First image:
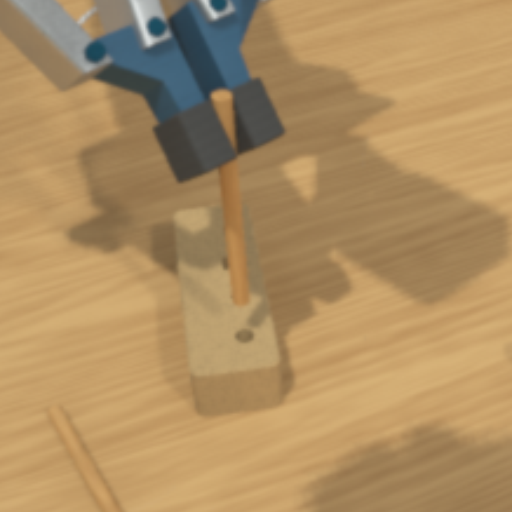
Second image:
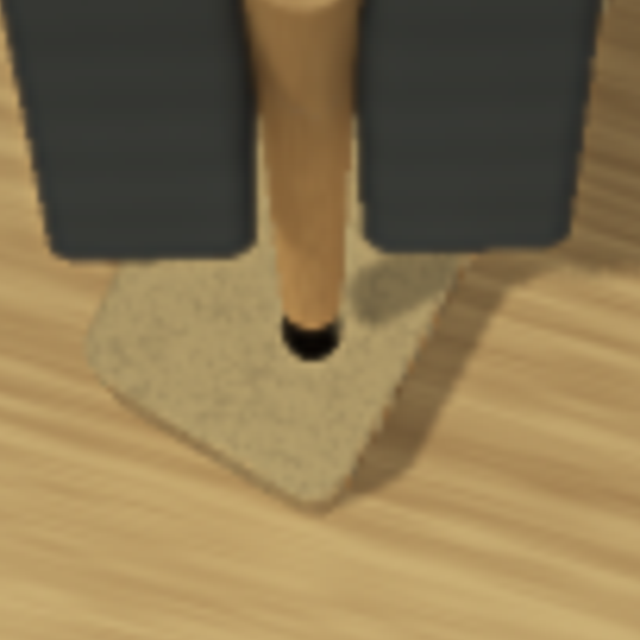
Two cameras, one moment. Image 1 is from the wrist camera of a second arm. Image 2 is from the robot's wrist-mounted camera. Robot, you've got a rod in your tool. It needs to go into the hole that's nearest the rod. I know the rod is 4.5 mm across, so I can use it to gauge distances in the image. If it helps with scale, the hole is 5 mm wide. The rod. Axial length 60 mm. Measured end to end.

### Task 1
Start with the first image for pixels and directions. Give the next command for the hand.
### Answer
It's lined up and straight, so push it straight in.
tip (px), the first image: [241, 300]
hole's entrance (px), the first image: [244, 335]
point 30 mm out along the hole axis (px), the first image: [235, 248]
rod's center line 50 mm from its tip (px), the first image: [225, 135]
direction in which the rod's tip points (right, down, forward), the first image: [0.02, 0.83, 0.55]
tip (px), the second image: [311, 295]
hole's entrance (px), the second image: [312, 327]
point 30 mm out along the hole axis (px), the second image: [308, 235]
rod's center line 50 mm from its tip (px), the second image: [303, 45]
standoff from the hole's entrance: 12.9 mm
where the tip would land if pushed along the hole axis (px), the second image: [312, 329]
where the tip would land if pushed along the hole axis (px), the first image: [245, 335]
